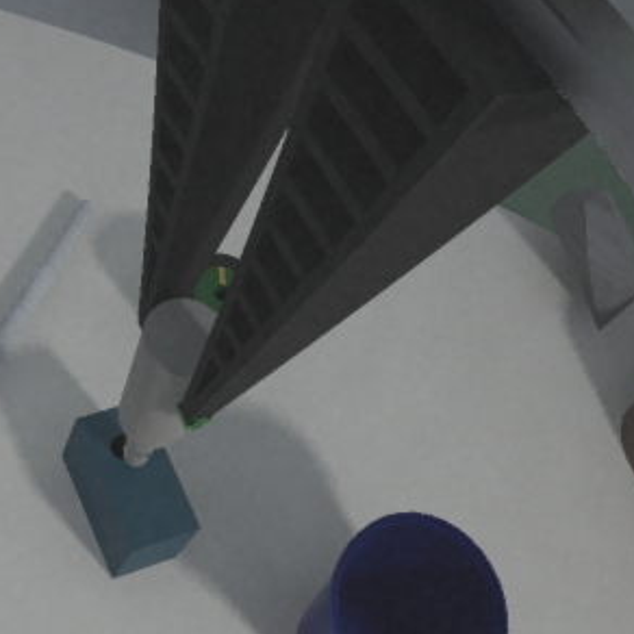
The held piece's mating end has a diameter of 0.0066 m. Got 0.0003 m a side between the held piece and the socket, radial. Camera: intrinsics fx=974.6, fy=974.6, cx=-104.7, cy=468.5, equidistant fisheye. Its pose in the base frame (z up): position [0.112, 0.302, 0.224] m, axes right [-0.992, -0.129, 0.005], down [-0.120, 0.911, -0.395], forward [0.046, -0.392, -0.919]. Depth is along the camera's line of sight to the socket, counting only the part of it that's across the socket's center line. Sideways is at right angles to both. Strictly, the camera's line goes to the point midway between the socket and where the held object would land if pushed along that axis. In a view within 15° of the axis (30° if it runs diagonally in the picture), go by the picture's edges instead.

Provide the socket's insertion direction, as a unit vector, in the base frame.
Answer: [0.00, 0.00, -1.00]

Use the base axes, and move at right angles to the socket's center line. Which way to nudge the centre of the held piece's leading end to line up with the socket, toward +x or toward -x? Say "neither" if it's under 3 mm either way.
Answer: neither

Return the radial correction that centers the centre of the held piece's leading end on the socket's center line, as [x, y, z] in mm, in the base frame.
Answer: [2.3, -3.1, 0.0]

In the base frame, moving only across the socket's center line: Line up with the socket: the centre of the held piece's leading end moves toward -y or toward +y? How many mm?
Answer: -y, 3.1 mm

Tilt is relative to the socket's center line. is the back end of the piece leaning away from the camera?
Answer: no

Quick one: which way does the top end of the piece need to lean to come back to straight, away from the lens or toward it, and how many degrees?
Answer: Away from the lens, 9°

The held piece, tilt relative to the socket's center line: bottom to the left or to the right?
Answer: right

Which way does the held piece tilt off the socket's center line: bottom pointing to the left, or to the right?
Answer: right

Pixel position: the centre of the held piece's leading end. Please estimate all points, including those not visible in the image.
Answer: (135, 454)

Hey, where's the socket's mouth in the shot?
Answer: (124, 447)

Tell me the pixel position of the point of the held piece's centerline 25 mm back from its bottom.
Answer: (149, 422)

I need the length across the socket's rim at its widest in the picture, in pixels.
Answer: 28 px

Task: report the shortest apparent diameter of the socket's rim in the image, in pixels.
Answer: 25 px

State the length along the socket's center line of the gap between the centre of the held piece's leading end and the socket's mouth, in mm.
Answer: 3.3 mm

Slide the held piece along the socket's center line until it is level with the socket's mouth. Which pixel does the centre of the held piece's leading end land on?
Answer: (132, 459)

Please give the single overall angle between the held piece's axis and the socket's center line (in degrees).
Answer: 10°
